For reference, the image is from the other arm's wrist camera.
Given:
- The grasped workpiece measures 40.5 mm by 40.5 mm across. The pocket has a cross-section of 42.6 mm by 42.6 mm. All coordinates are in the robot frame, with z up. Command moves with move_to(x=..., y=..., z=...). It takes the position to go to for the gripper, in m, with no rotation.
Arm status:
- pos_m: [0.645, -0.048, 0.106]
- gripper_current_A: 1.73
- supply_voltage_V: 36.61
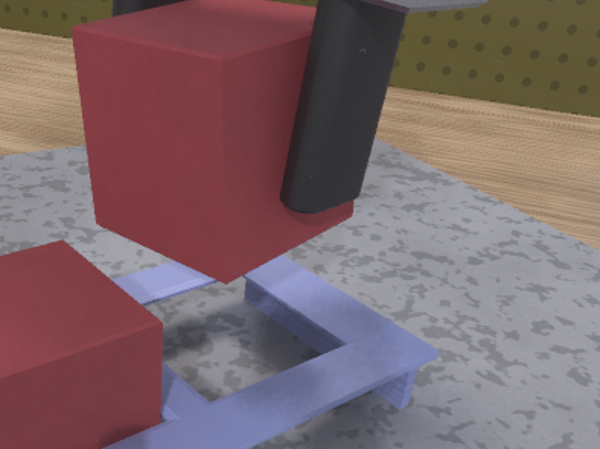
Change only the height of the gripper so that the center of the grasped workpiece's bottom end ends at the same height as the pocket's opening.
move_to(x=0.645, y=-0.048, z=0.076)

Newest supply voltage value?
36.61 V
